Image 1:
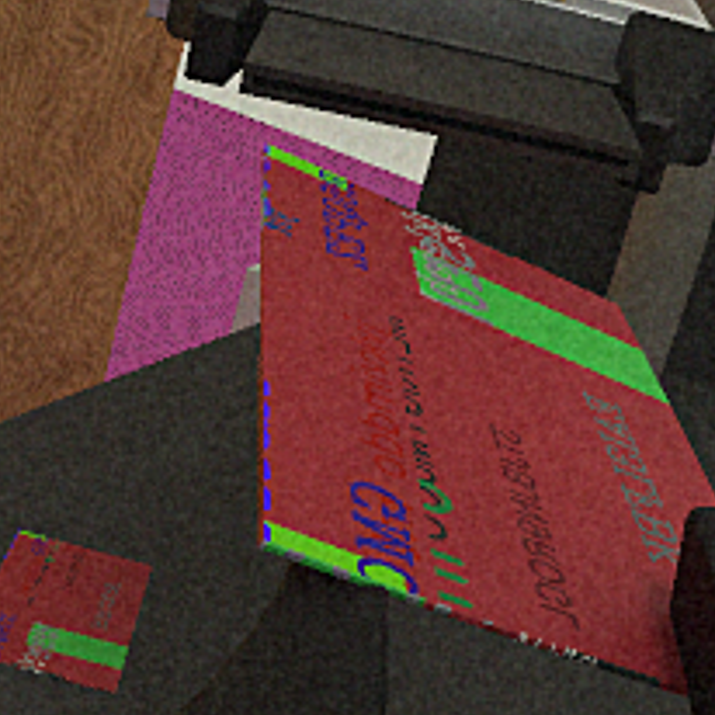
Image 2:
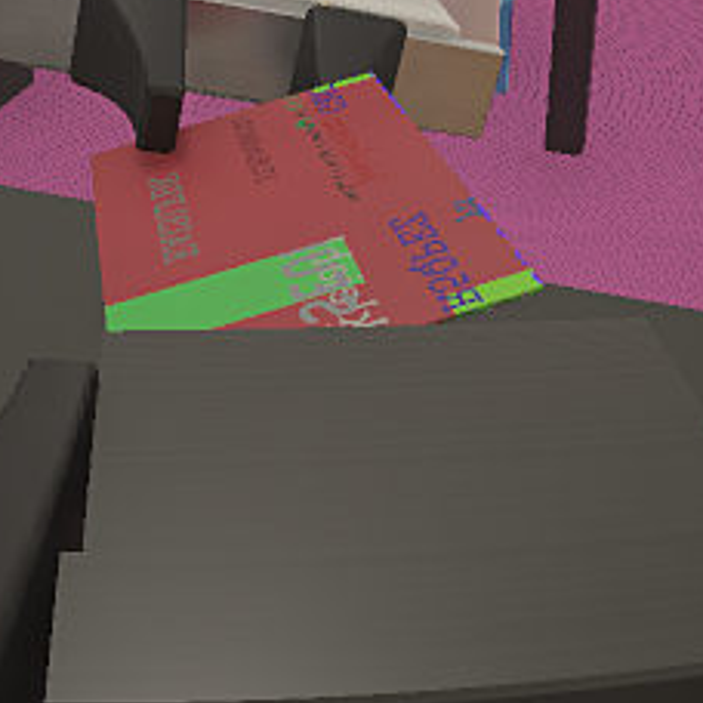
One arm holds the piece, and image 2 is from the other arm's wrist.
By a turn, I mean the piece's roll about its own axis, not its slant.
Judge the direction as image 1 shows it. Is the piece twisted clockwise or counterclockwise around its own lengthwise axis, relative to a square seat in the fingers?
clockwise

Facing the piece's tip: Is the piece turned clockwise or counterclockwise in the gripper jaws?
counterclockwise

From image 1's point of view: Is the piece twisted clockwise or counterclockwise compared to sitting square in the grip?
clockwise

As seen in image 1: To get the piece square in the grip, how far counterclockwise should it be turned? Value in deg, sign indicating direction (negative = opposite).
25
